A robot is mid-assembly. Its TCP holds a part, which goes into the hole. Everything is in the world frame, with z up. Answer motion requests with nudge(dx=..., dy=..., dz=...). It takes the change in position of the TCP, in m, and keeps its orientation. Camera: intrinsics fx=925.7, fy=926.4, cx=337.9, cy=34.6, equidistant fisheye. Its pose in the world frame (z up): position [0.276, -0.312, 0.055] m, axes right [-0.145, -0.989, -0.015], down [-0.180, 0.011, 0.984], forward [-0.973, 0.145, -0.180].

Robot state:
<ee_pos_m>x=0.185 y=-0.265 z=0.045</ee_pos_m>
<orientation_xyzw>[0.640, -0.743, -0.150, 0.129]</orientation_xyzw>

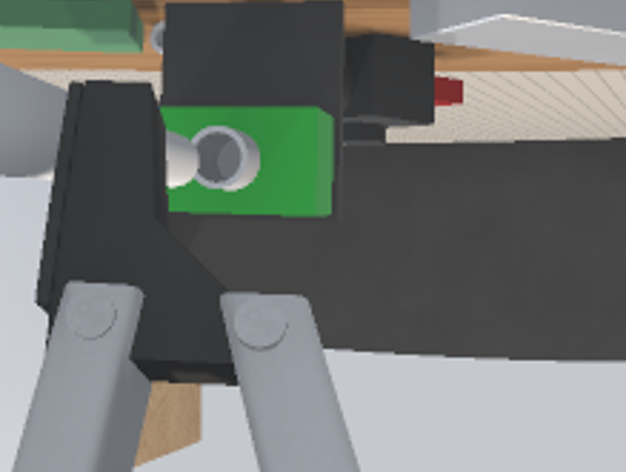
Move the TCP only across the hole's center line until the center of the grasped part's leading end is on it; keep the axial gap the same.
nudge(dx=0.000, dy=0.000, dz=-0.002)
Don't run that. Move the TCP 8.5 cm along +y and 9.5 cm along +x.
nudge(dx=0.095, dy=0.085, dz=0.000)
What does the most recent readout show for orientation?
[0.640, -0.743, -0.150, 0.129]
